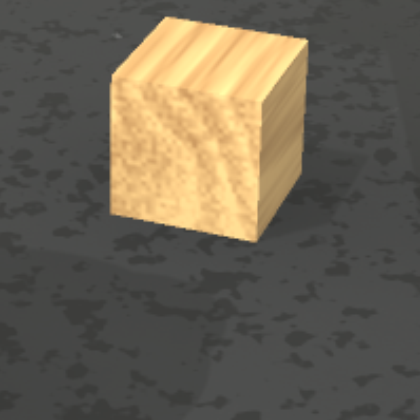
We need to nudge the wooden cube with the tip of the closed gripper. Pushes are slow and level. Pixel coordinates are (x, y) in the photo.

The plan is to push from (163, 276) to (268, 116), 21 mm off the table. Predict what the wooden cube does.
It slides, and turns counterclockwise by about 40° (seen from above).
